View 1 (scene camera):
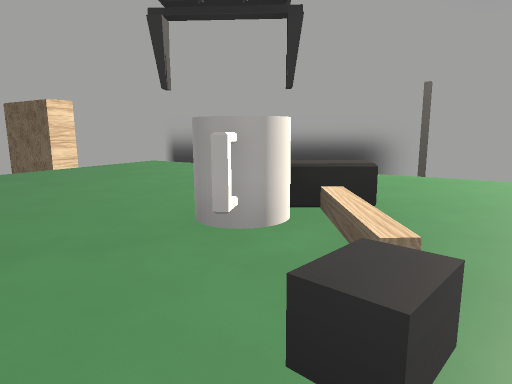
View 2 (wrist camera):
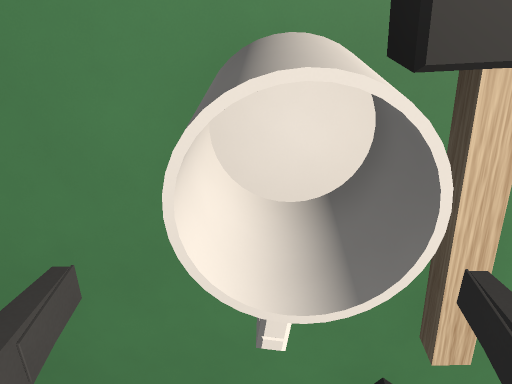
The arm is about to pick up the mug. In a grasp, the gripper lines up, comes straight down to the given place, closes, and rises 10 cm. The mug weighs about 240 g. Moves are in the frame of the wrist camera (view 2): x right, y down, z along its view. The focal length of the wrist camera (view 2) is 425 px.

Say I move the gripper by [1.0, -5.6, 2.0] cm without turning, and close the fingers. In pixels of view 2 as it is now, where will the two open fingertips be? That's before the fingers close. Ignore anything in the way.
[138, 85] and [463, 85]

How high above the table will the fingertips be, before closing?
6.9 cm

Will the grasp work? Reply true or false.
false
